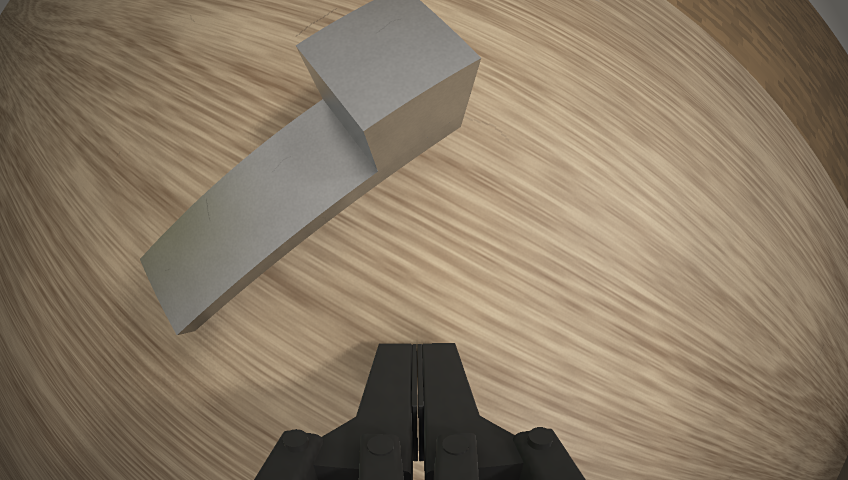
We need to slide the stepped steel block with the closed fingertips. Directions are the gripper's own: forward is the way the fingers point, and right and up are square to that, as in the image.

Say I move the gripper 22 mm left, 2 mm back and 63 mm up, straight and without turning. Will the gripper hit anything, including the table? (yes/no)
yes
